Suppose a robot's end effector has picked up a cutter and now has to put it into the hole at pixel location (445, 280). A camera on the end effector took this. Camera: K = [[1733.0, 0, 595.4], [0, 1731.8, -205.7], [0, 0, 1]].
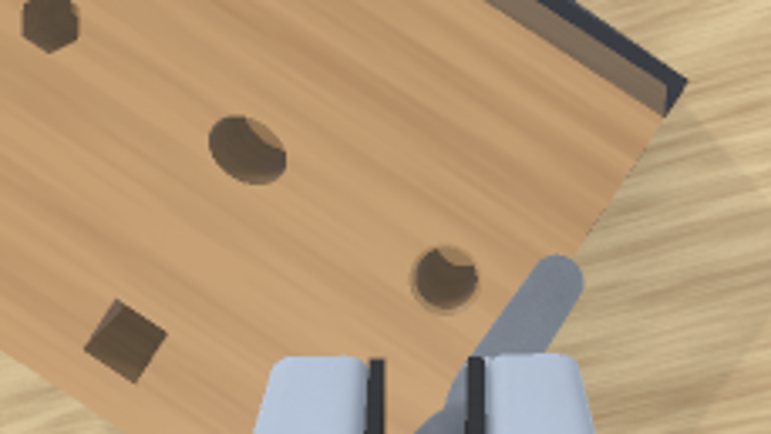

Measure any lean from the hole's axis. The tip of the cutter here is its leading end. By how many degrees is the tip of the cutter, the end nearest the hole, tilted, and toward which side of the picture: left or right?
8° to the right
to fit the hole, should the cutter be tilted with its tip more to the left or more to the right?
left
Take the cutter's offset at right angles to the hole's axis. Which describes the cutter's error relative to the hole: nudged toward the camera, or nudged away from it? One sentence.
It's nudged toward the camera.
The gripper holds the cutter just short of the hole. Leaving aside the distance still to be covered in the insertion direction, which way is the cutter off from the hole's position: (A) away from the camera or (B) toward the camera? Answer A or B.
B
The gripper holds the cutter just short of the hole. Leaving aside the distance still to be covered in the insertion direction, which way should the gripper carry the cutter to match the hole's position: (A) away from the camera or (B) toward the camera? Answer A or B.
A
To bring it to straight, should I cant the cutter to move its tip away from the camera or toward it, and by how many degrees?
Tip away from the camera, 5°
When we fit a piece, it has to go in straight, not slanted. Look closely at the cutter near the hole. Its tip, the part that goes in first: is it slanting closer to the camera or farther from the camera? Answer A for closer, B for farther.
A
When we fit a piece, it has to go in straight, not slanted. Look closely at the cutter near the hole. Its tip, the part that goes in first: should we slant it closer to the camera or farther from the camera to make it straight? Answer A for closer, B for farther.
B
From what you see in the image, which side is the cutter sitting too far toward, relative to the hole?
The right
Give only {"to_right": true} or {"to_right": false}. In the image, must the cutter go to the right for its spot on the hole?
{"to_right": false}
